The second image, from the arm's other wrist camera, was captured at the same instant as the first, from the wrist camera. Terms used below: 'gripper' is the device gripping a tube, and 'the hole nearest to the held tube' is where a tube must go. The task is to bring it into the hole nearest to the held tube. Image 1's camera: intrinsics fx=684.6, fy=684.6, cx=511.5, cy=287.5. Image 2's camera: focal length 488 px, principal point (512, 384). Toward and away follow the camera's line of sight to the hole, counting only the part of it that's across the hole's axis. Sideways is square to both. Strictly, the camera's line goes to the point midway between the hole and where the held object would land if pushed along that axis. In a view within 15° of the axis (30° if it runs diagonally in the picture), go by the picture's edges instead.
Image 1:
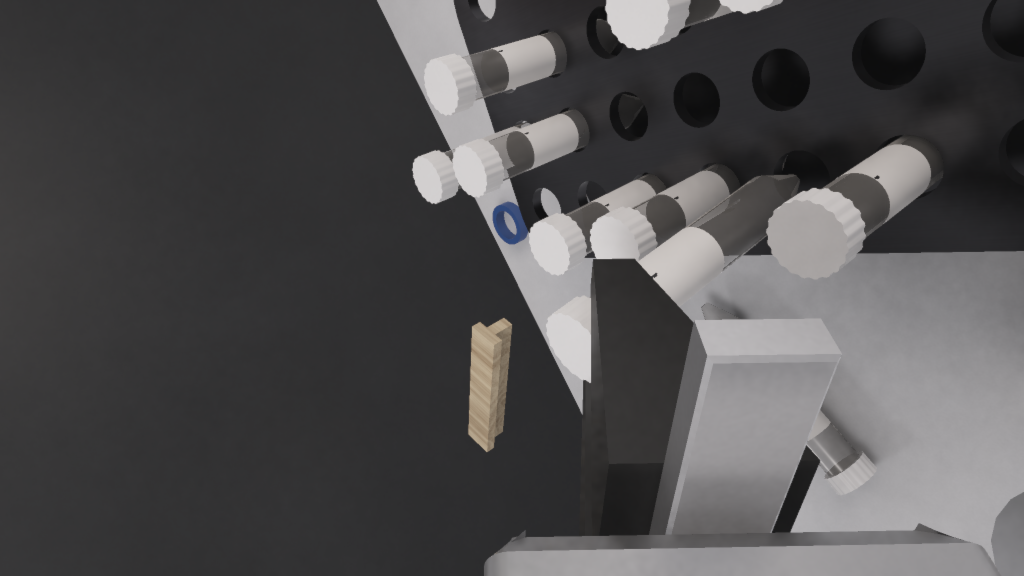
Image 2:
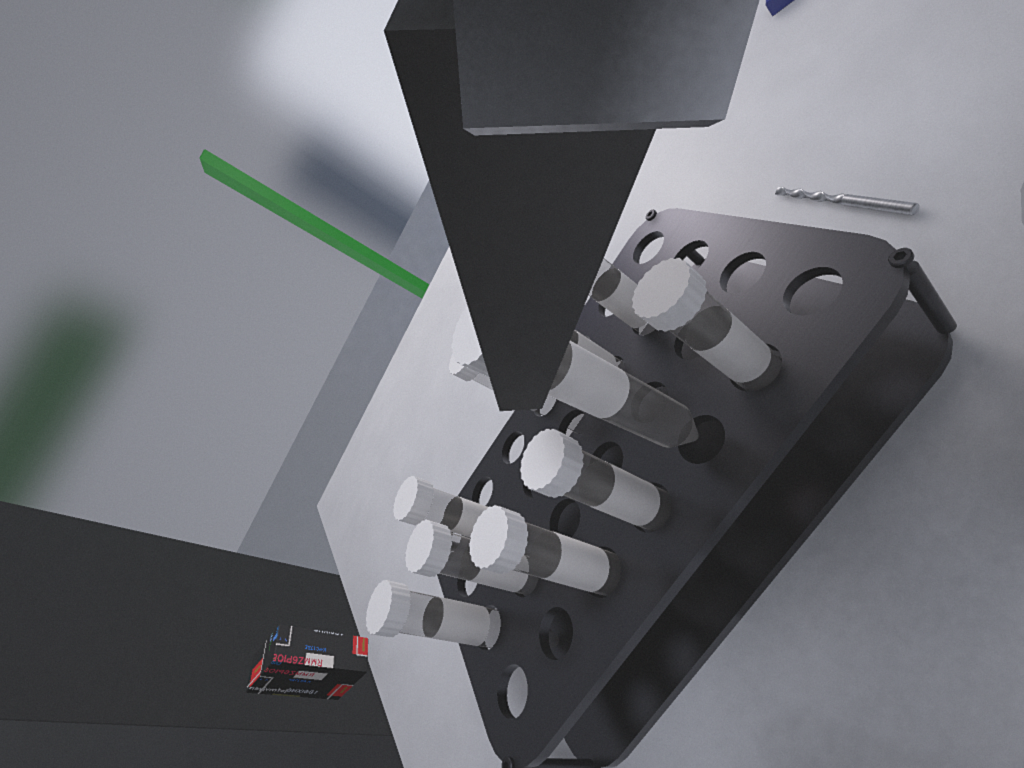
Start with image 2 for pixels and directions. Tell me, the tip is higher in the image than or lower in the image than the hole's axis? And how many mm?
lower, 0.4 mm
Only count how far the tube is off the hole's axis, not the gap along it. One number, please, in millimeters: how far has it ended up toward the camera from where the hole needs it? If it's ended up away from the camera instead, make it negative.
-0.7 mm
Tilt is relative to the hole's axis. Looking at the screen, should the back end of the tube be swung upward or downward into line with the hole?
upward
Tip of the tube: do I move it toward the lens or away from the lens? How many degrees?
Toward the lens, 5.3°
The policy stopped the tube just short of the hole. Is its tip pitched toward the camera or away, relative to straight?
Its tip is pitched away from the camera.
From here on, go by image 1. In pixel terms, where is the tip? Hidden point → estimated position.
(793, 180)
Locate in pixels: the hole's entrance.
(800, 179)
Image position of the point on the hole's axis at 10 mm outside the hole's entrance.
(781, 191)
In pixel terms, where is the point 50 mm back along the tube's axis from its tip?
(682, 265)
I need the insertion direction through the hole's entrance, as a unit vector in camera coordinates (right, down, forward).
[0.74, -0.40, 0.54]
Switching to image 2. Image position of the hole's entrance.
(700, 439)
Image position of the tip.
(693, 435)
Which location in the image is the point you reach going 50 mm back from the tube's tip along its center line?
(591, 384)
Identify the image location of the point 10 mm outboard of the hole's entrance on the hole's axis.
(682, 427)
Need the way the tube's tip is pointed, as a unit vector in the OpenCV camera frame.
[0.75, 0.33, 0.58]
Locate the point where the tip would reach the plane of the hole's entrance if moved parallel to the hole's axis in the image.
(698, 439)
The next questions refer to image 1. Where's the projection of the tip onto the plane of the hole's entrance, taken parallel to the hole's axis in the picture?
(799, 177)
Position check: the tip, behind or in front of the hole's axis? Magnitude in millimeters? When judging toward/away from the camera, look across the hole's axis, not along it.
behind, 0.1 mm
